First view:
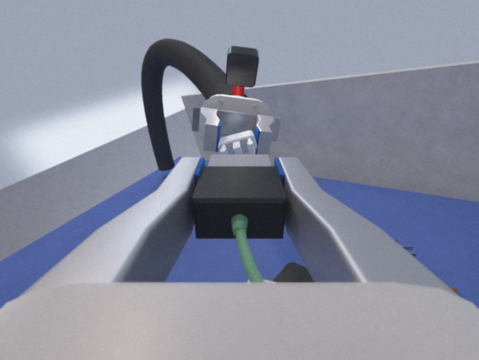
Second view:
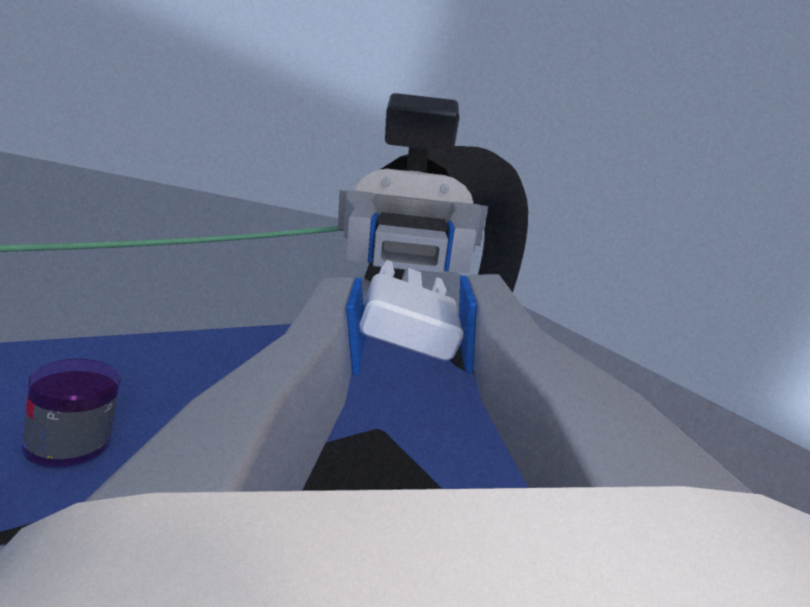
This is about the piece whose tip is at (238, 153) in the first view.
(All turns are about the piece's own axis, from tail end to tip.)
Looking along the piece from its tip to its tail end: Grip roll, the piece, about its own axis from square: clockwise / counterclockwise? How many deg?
counterclockwise, 21.6°
